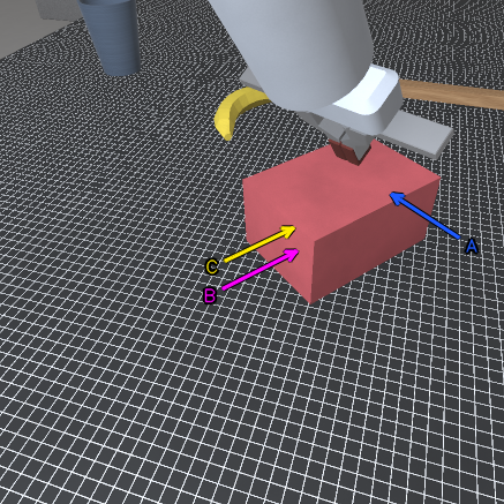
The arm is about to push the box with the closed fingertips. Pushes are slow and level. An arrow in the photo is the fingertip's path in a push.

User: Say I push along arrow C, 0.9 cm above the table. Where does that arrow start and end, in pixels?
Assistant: From (225, 260) to (292, 228)

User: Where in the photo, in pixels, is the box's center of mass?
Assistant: (338, 210)

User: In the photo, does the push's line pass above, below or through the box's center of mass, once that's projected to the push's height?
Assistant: Above it

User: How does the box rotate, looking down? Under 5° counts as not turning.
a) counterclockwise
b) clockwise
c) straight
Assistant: b
